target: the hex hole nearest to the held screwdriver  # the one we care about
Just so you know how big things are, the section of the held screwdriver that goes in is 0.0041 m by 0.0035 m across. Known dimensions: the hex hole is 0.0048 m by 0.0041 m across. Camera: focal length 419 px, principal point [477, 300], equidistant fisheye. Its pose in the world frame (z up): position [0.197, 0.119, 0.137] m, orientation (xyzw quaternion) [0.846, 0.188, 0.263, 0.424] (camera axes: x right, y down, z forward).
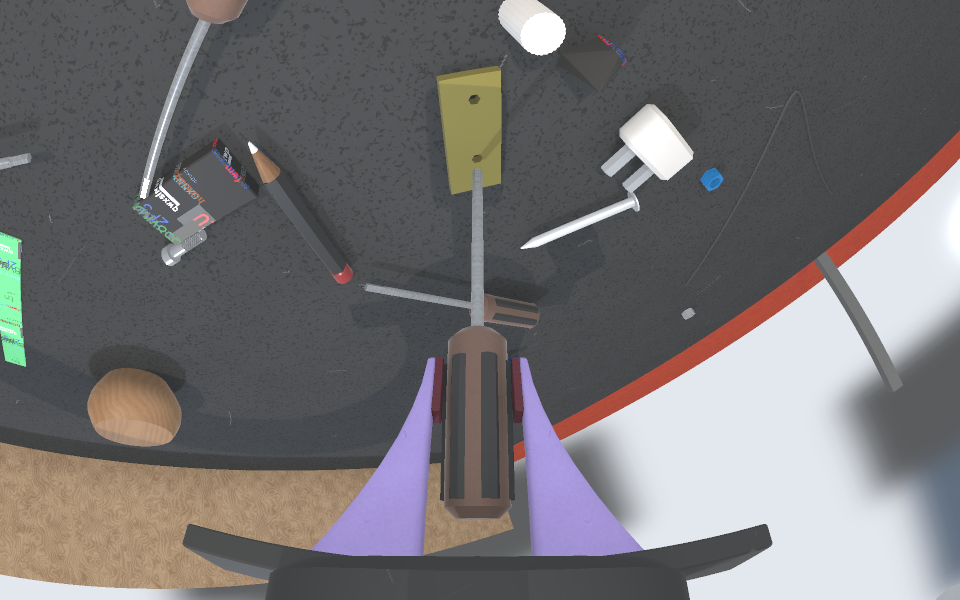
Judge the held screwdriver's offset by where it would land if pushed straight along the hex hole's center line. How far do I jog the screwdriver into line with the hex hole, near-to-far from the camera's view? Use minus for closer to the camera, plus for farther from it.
-2.0 mm
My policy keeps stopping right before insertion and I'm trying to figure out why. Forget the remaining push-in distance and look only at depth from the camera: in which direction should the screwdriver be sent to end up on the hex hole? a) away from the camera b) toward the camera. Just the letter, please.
b
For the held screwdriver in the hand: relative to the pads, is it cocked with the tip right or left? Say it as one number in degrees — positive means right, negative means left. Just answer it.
0
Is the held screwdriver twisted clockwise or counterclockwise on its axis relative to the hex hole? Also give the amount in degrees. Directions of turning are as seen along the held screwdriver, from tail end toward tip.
Can't tell exactly from this view: probably between 20° clockwise and 13° counterclockwise. I'd look again from closer, or from another side.
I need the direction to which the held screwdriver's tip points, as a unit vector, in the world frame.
[0.23, 0.16, -0.96]
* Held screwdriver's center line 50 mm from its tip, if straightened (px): [519, 264]
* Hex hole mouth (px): [477, 158]
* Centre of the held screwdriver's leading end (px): [477, 171]
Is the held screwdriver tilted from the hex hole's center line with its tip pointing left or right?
Right
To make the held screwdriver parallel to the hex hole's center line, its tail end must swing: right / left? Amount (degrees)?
Right, 16°
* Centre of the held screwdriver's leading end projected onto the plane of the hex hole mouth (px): [474, 164]
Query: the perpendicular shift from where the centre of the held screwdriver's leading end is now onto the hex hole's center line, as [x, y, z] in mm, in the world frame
[-0.3, 3.0, 0.0]
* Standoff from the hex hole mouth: 4.9 mm
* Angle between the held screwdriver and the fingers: 17°
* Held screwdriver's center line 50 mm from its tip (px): [477, 269]
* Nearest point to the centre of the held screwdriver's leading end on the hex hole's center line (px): [480, 165]
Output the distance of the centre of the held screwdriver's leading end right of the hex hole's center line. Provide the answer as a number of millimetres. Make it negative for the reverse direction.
-2.2
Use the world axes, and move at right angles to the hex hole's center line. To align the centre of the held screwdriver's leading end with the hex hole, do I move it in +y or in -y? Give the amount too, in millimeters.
+y, 3.0 mm
